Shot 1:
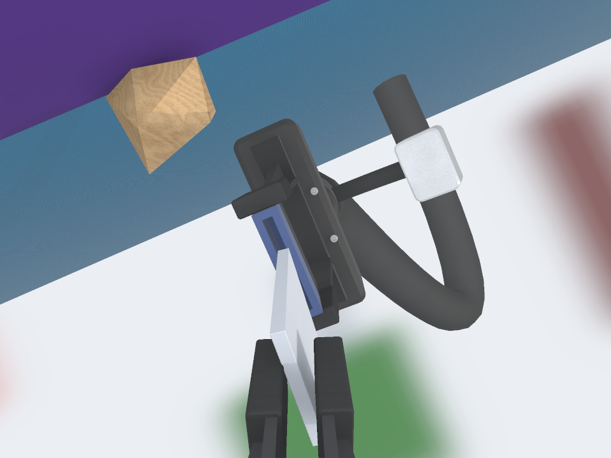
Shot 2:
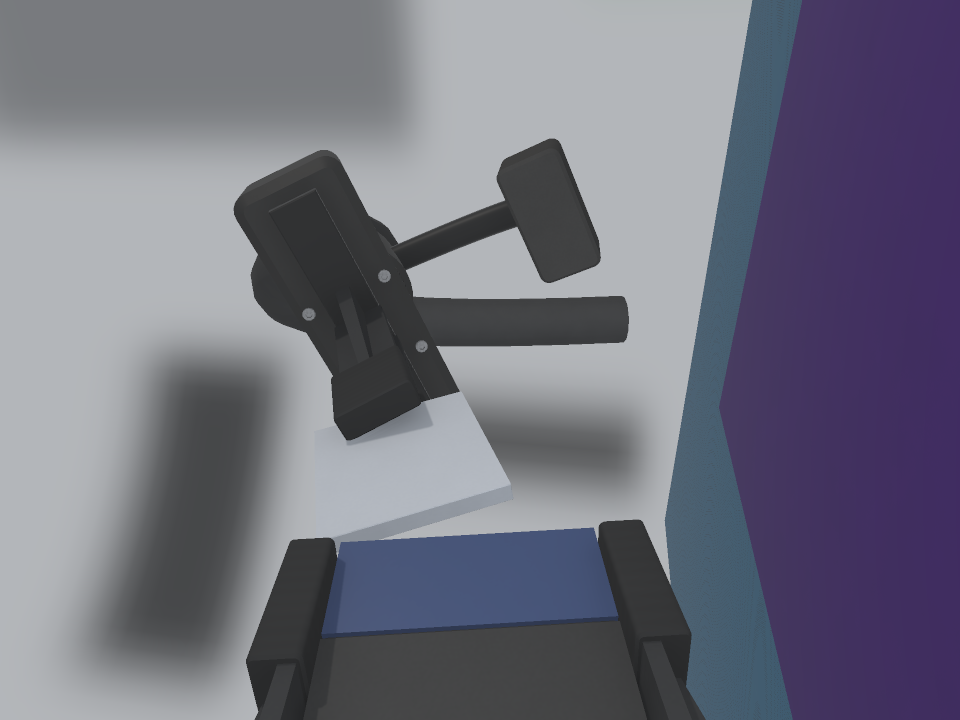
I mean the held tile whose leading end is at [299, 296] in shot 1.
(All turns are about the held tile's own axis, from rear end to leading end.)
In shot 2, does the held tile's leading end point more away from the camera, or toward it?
toward

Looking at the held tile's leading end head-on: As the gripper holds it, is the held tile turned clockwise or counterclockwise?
clockwise

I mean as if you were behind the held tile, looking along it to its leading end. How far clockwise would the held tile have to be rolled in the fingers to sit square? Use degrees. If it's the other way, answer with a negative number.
14

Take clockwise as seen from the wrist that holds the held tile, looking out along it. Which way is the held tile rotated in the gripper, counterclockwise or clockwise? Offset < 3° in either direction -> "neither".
counterclockwise
